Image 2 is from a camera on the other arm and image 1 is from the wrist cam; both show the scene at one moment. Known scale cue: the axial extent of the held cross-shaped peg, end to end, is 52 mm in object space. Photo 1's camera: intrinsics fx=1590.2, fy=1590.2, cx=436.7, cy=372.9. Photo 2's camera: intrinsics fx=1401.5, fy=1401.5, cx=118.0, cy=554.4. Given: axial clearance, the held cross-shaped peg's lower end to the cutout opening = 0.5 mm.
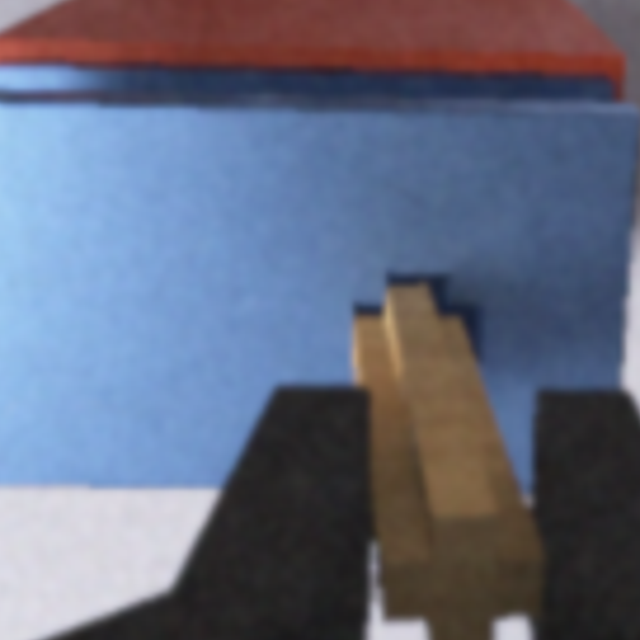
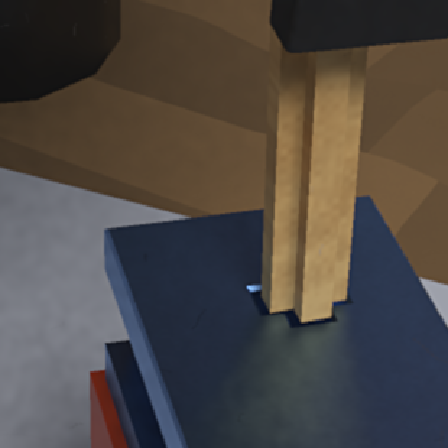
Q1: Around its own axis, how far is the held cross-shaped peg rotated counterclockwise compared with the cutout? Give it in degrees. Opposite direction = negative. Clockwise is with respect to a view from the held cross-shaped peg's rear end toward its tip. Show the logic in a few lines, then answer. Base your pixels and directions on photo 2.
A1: Across its tip, its midline runs from [265, 303] to [340, 290]
Matched to the cutout, that would run from [265, 303] to [341, 291]
So it's rolled about 1° counterclockwise
Answer: 1

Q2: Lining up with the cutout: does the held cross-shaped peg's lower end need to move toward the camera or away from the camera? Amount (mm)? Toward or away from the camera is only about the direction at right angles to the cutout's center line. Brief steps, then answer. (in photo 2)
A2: Photo 2: tip at [303, 297], cutout at [299, 295]
Photo 1: tip at [406, 337], cutout at [418, 335]
Let g be the gap along the axis, d the offset away from photo 2's camera, and s the offset to the right in photo 2
s ≈ 0.5 mm
In photo 2 it looks -0.2 mm out along the axis: 0.8 g + 0.6 d = -0.2
In photo 1 it looks -1.1 mm across the axis (right is positive): 0.9 d - 0.43 s = -1.1
Solving: g = 0.5 mm, d = -1.0 mm
Answer: 1.0 mm away

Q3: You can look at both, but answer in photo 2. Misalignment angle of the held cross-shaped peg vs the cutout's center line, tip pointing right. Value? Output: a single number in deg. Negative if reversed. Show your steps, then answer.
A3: Tip at [303, 297]
20 mm back along its center line: [313, 139]
If it were straight, that would be at [322, 144]
The difference has a component of 9.8 px left
At about 9.54 px/mm, that's 9.8 / 9.54 = 1.0 mm
Its rear end leans asin(1.0 / 20) = 3° that way, so its tip points right
Answer: 3

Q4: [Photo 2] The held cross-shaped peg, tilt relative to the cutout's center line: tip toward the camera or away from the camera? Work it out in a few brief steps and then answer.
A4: If it were straight, the held cross-shaped peg would be seen about 53° from end-on
It's seen about 55° from end-on
Its rear end leans 55 - 53 = 2° away from the camera, so its tip points toward the camera
Answer: toward

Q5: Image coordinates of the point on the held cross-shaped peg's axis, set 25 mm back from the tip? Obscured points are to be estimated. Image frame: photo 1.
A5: [427, 431]

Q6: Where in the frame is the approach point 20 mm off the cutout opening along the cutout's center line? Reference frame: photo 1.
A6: [422, 415]

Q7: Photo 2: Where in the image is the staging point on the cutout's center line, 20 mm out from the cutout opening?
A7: [318, 142]

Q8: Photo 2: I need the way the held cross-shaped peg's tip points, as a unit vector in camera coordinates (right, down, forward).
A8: [0.04, 0.70, 0.71]

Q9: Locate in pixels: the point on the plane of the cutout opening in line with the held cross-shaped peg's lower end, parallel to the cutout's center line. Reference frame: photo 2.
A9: [303, 300]

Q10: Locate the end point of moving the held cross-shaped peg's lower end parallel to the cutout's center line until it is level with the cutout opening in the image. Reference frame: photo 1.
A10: [405, 335]
